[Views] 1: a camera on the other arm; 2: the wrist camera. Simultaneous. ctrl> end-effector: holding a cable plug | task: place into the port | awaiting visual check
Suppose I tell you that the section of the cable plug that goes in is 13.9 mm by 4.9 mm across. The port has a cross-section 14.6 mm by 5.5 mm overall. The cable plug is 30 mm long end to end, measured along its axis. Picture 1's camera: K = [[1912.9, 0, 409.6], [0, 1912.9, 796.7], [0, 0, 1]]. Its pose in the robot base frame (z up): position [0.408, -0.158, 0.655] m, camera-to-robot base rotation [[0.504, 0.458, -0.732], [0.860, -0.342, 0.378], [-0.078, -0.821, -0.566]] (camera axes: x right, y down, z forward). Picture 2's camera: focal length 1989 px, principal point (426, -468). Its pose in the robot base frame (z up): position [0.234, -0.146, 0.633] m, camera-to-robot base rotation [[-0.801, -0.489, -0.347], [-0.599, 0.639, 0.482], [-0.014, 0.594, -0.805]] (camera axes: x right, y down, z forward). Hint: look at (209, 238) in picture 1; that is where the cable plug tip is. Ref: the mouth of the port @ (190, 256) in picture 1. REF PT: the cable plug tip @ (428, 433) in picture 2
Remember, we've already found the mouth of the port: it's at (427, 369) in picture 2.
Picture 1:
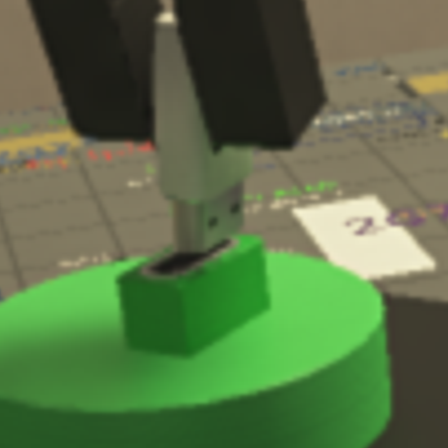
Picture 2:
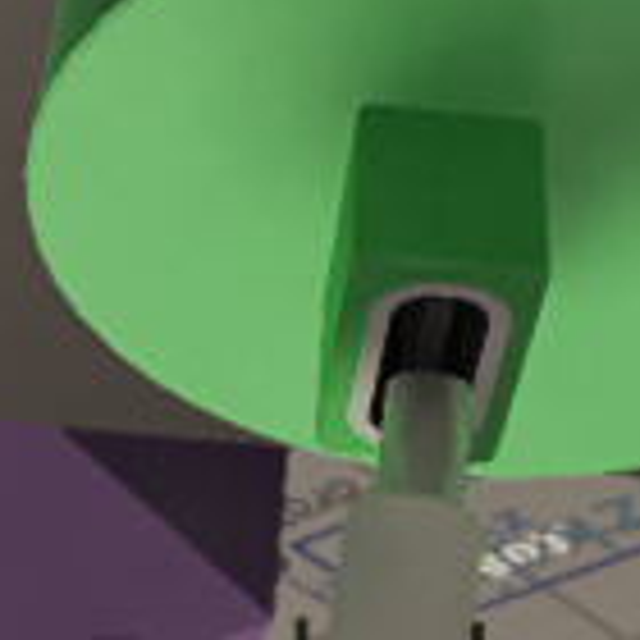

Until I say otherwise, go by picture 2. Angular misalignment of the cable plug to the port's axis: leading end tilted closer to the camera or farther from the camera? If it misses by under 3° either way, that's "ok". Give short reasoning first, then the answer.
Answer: If it were straight, the cable plug would be seen about 61° from end-on
It's seen about 62° from end-on
Its back end leans 62 - 61 = 1° farther from the camera, so its leading end points closer to the camera
So: ok
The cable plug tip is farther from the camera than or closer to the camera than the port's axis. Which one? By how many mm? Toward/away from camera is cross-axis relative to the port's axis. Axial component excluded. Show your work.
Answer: Picture 2: leading end at (428, 433), port at (427, 369)
Picture 1: leading end at (209, 238), port at (190, 256)
Let g be the gap along the axis, d the offset away from picture 2's camera, and s the offset to the right in picture 2
s ≈ 0.1 mm
In picture 2 it looks 3.4 mm out along the axis: 0.86 g + 0.51 d = 3.4
In picture 1 it looks 3.0 mm across the axis (right is positive): 0.52 d - 0.85 s = 3.0
Solving: g = 0.4 mm, d = 5.9 mm
So: farther, 5.9 mm
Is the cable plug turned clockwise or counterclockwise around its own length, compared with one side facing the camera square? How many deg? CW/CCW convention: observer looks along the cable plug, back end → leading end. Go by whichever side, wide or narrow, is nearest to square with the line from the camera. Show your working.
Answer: Across its leading end, its midline runs from (387, 428) to (470, 438)
Square to the camera, that would run from (387, 427) to (470, 439)
So it's rolled about 2° counterclockwise
So: counterclockwise, 2°
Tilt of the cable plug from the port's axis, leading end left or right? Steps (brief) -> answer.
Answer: Leading end at (428, 433)
10 mm back along its center line: (407, 612)
If it were straight, that would be at (426, 612)
The difference has a component of 18.8 px left
At about 18.6 px/mm, that's 18.8 / 18.6 = 1.0 mm
Its back end leans asin(1.0 / 10) = 6° that way, so its leading end points right
So: right
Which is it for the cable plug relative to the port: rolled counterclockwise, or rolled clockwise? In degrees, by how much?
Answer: counterclockwise, 7°
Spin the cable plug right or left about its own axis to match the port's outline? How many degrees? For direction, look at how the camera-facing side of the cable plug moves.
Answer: right, 7°
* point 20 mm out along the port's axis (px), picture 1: (167, 103)
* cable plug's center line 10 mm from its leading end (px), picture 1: (206, 164)
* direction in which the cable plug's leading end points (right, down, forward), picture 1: [-0.02, 0.81, 0.59]
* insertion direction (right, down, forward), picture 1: [0.08, 0.82, 0.57]
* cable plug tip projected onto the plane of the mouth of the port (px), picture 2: (428, 426)
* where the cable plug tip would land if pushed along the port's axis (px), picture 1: (209, 241)
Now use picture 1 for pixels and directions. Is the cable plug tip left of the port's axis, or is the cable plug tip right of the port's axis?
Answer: right
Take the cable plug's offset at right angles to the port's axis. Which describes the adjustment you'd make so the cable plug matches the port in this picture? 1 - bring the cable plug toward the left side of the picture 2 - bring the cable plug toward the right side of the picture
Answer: 1
